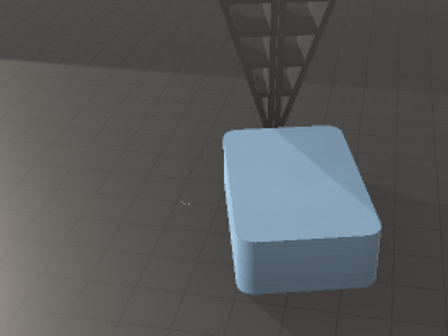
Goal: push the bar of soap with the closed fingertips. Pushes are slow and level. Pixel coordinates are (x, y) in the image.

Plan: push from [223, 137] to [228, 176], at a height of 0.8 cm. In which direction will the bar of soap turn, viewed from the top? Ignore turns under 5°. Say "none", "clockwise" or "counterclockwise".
counterclockwise

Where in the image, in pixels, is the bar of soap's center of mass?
[293, 201]
